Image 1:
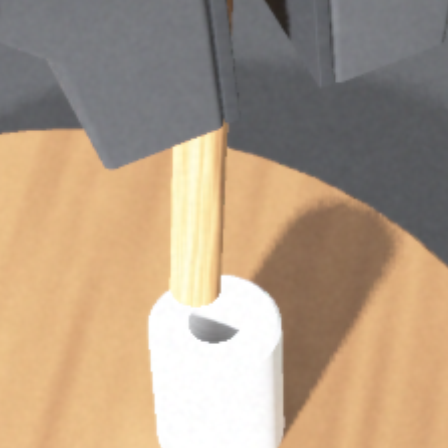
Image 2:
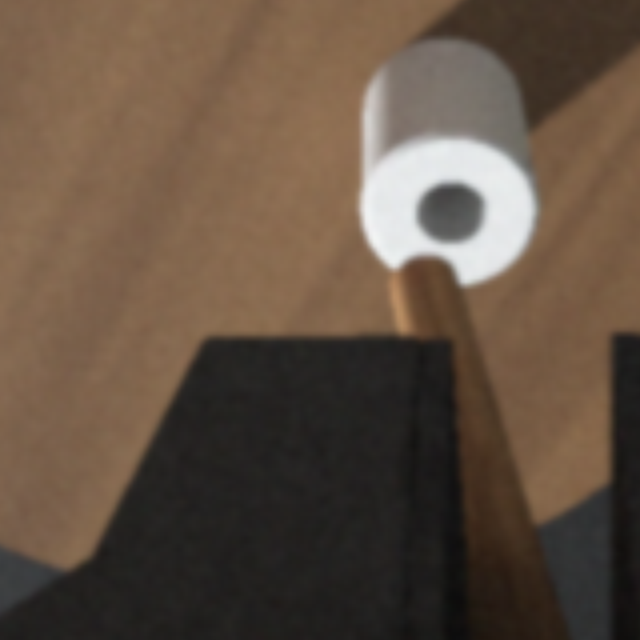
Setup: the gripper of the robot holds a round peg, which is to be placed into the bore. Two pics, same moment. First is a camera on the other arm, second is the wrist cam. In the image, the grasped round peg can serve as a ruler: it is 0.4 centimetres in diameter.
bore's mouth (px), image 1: [214, 322]
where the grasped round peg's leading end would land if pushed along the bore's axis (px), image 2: [422, 229]
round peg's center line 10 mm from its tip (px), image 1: [198, 195]
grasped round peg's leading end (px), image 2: [425, 283]
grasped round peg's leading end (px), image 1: [195, 289]

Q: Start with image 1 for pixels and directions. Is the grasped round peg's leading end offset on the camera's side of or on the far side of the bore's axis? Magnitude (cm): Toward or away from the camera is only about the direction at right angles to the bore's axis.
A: 0.2 cm to the camera's side

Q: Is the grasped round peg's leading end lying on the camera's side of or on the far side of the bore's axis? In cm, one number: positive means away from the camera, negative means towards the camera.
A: -0.2
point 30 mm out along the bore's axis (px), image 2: [481, 542]
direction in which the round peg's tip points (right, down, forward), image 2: [-0.24, -0.35, 0.90]
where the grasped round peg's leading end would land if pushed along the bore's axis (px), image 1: [198, 338]
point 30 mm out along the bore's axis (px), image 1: [199, 58]
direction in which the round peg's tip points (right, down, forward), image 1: [-0.09, 0.72, 0.69]

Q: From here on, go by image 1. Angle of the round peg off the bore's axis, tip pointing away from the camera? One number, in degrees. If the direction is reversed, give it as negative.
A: -5

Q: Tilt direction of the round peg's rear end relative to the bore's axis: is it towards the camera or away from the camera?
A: away
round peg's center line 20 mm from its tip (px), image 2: [477, 484]

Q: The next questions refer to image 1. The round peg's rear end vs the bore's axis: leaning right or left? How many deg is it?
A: 4 degrees right

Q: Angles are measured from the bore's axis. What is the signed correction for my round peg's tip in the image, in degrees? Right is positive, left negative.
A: 4°
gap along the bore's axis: 0.6 cm
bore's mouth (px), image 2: [451, 213]
